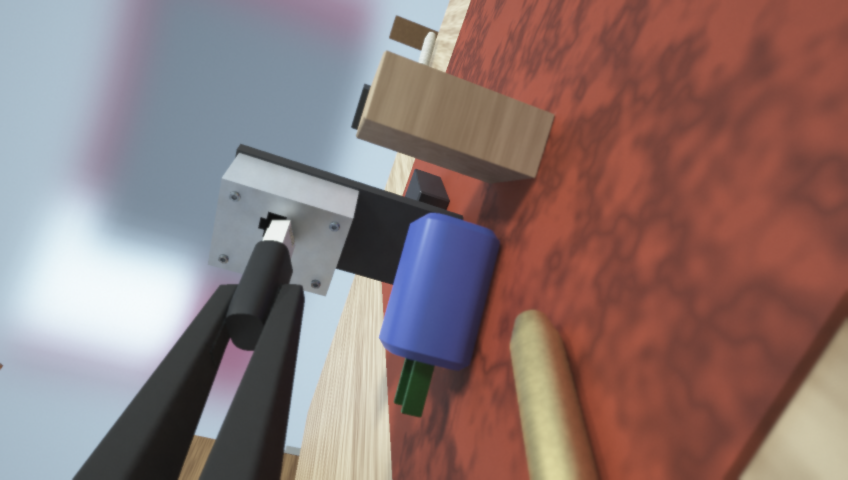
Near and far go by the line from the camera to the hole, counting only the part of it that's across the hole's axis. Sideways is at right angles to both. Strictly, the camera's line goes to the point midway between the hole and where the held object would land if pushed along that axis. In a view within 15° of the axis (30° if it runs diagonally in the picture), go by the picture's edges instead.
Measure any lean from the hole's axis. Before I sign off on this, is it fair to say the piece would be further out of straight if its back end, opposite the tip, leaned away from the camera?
Yes

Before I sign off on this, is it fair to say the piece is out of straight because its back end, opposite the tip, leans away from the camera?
Yes

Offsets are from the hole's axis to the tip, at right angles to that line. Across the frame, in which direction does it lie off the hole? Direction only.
right

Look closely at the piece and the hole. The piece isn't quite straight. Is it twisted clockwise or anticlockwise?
anticlockwise

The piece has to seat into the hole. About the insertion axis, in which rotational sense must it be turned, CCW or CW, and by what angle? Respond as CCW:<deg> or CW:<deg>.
CW:21

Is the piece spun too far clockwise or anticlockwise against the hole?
anticlockwise
